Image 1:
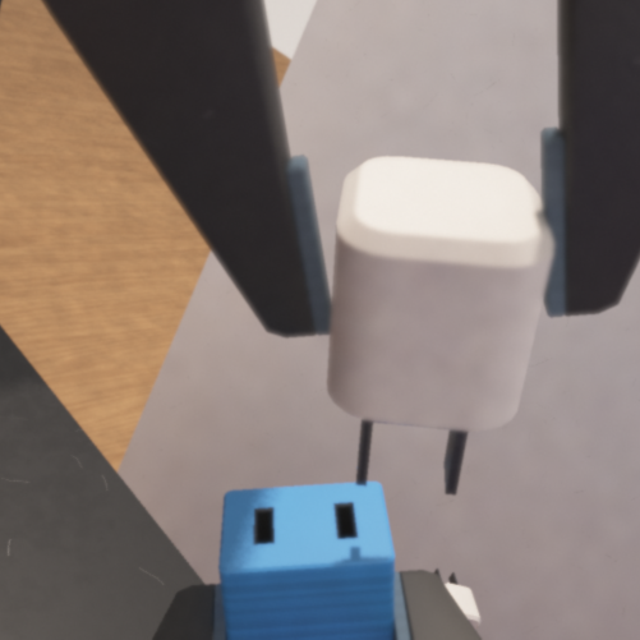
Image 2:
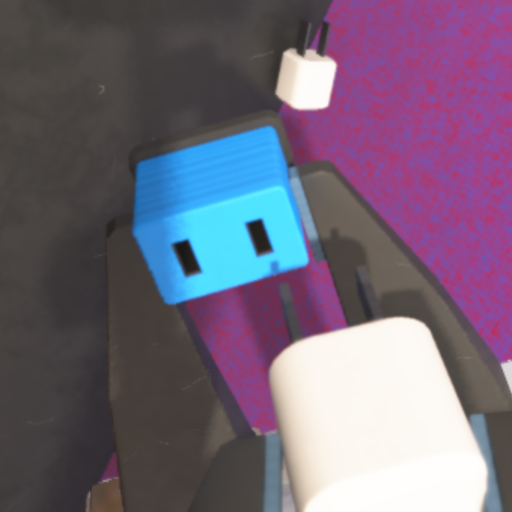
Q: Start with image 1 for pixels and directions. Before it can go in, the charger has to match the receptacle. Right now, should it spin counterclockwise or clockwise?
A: counterclockwise
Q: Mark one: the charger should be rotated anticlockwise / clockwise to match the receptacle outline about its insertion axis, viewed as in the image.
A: anticlockwise
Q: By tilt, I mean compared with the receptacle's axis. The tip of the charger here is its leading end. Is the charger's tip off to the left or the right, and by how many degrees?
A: The left, 4.5°
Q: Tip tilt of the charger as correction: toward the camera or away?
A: As correction, the tip should be tilted 5.1° toward the camera.
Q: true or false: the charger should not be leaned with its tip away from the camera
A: true
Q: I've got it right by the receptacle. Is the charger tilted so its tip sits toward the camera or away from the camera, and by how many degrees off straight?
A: Tip away from the camera, 5.1°
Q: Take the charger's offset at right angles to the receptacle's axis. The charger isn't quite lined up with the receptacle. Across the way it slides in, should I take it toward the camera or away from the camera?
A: away
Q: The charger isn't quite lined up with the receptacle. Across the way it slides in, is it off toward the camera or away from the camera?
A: toward
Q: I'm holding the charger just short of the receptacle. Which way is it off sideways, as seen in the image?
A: Right.
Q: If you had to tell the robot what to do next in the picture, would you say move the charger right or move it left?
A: I'd say move it left.
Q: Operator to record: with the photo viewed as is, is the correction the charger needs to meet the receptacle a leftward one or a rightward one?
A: Leftward
